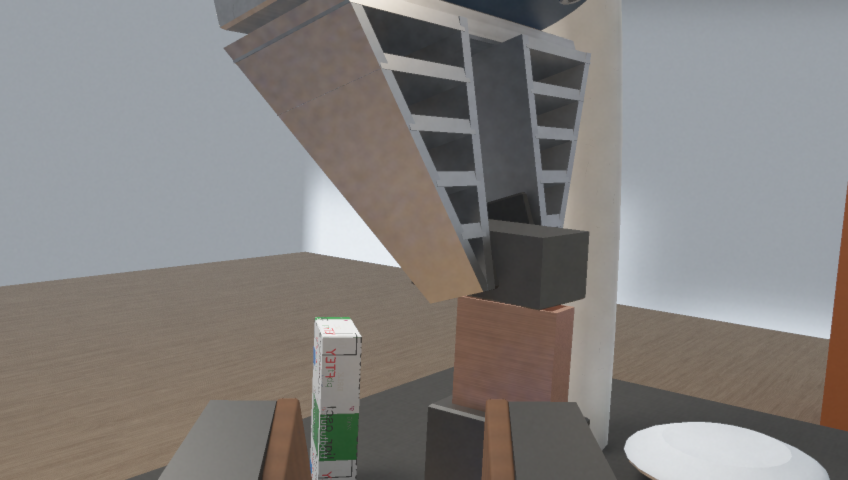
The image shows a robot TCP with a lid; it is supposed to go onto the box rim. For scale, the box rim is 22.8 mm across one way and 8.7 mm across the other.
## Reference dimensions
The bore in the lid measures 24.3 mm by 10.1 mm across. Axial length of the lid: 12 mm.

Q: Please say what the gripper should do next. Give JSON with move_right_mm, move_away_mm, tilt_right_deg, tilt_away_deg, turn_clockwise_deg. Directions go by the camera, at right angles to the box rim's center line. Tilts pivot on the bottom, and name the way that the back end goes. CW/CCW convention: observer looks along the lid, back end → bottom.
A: {"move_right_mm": 3.8, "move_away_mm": 21.6, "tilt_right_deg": 1, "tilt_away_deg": 1, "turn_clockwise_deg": -8}
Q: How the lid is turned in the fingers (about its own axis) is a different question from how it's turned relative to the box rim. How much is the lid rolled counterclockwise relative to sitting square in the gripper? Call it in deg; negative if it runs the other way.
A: -7
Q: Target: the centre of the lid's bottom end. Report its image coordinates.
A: [496, 291]
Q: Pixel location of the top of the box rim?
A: [515, 301]
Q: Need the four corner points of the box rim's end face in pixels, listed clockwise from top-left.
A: [457, 296], [478, 290], [574, 306], [556, 313]
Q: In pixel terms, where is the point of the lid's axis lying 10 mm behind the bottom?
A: [498, 237]
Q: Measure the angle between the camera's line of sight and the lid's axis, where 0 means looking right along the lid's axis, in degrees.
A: 79
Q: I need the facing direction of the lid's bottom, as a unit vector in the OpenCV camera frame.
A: [-0.03, 0.99, 0.14]
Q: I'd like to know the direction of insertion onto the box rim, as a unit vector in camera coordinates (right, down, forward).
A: [-0.05, 0.99, 0.13]
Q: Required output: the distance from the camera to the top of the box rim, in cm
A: 17.0 cm
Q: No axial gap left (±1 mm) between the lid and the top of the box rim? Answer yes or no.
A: No
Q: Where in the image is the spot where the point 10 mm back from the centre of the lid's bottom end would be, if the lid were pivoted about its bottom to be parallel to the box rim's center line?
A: [499, 237]
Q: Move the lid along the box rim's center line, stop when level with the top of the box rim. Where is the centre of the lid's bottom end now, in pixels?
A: [494, 322]
